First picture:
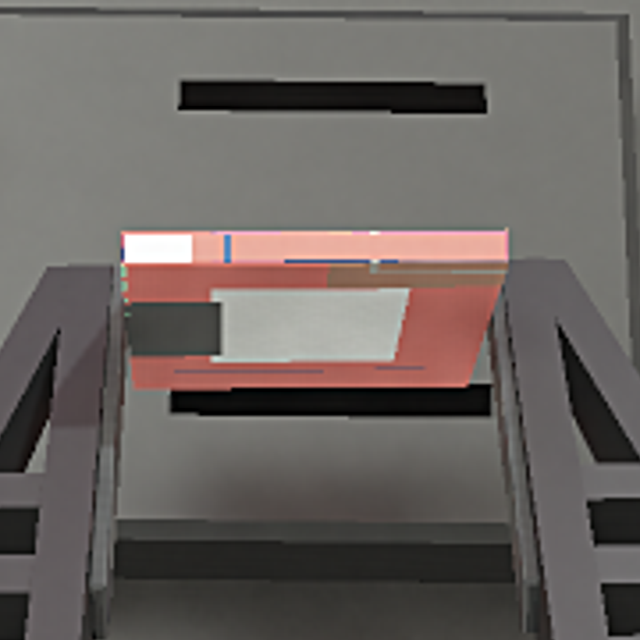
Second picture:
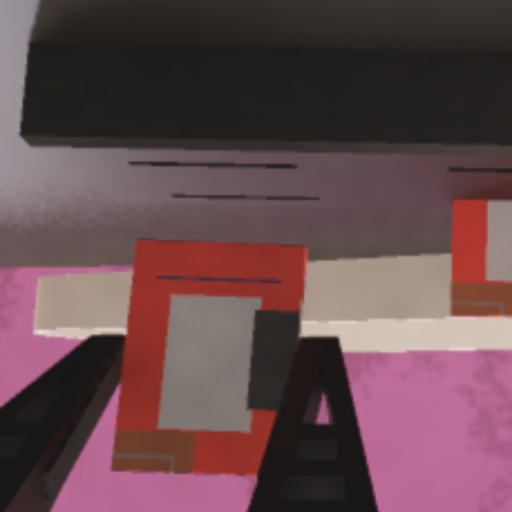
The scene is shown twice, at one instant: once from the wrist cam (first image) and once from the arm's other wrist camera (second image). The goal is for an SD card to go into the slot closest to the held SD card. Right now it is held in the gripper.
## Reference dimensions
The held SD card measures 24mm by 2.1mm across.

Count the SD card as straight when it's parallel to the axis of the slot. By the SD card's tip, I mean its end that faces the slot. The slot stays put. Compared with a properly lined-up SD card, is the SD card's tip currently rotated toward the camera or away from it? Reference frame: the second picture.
The tip is rotated 1.8° away from the camera.
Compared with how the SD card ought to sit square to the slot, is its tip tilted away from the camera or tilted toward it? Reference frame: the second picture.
Away from the camera
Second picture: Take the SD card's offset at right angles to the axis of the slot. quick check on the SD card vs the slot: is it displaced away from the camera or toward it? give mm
toward the camera, 1.9 mm
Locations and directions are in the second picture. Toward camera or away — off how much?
1.9 mm toward the camera.
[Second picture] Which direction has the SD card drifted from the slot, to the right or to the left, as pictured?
It has drifted to the right.
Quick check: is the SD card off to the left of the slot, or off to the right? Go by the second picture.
It's off to the right.
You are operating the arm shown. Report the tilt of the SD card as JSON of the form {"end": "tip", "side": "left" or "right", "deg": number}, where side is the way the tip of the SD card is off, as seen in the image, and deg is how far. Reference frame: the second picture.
{"end": "tip", "side": "right", "deg": 1.8}
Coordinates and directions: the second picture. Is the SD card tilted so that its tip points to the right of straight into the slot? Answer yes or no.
yes
